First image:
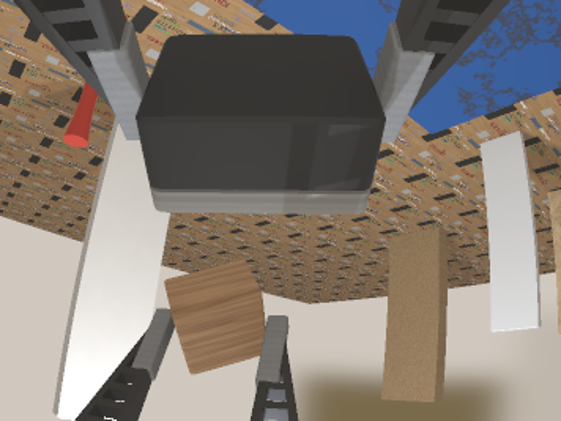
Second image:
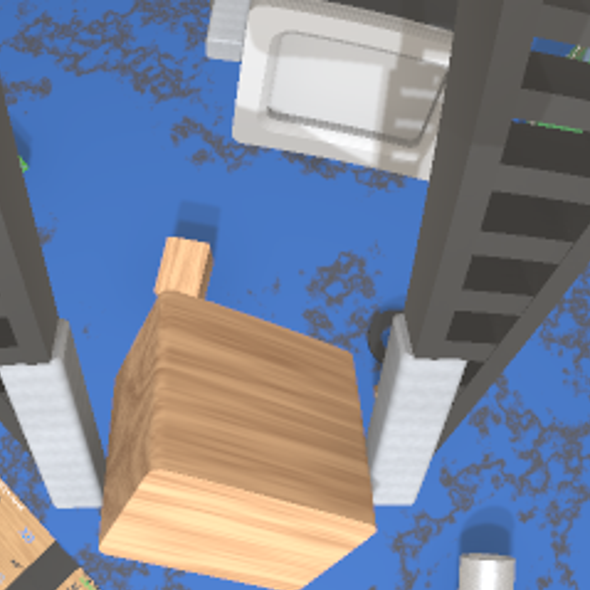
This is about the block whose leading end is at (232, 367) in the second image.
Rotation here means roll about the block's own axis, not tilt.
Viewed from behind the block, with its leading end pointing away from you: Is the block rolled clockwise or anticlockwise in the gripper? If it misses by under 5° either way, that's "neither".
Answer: Clockwise
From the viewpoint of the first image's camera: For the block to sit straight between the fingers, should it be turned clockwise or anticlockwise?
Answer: Clockwise
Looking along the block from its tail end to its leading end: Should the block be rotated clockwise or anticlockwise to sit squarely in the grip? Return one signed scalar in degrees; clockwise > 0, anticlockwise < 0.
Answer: -26
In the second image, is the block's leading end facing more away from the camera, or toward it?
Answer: Away
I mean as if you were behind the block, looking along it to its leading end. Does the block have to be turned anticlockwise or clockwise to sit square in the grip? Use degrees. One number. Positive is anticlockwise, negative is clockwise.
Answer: 26
